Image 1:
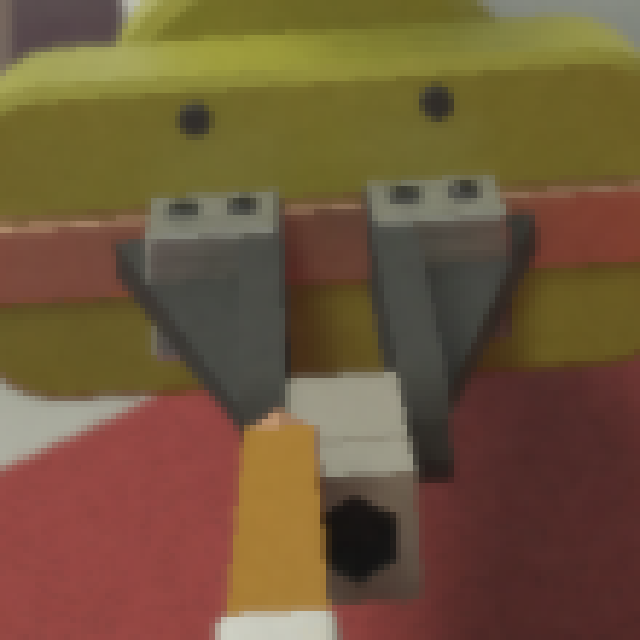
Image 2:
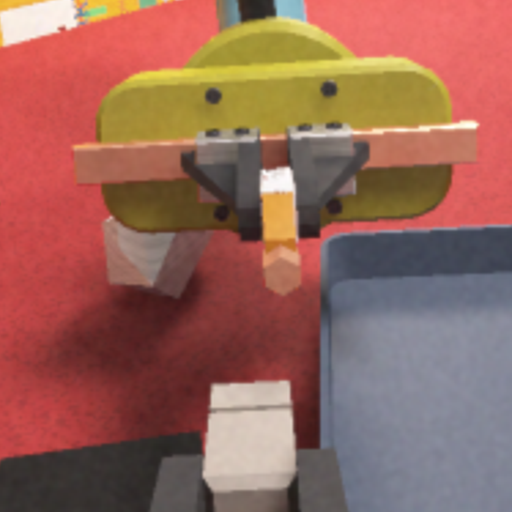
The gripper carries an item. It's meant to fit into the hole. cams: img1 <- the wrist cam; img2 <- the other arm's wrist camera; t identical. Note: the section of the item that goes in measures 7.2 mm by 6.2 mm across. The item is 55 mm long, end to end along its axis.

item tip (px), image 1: [282, 448]
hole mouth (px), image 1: [356, 539]
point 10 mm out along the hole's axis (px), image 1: [362, 596]
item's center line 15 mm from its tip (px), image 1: [282, 540]
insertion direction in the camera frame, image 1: [0.01, -0.15, 0.99]
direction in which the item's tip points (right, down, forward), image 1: [0.02, -0.16, 0.99]
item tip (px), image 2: [282, 276]
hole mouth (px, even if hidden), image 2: [253, 421]
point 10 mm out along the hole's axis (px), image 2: [253, 388]
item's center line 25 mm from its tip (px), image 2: [279, 232]
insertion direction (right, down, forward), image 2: [0.00, 0.18, -0.98]
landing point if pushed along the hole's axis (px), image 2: [285, 315]
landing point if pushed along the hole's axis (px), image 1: [280, 371]
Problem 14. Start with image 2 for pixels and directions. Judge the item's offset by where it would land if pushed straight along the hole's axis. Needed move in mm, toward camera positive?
-17.0 mm
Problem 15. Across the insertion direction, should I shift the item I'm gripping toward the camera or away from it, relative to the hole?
I should shift it away from the camera.
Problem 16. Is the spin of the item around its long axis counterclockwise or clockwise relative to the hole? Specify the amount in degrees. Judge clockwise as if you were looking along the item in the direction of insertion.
0.0 deg
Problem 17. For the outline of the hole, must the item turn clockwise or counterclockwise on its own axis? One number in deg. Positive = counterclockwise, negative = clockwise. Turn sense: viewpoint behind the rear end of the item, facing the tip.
0.0
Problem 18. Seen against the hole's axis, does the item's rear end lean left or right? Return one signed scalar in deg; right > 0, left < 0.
0.6
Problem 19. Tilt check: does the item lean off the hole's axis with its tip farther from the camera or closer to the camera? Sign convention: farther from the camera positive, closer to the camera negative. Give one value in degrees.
-0.8
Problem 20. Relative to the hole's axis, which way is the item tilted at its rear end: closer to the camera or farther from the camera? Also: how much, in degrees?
0.8 deg farther
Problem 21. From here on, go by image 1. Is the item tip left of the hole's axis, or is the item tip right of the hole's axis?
left
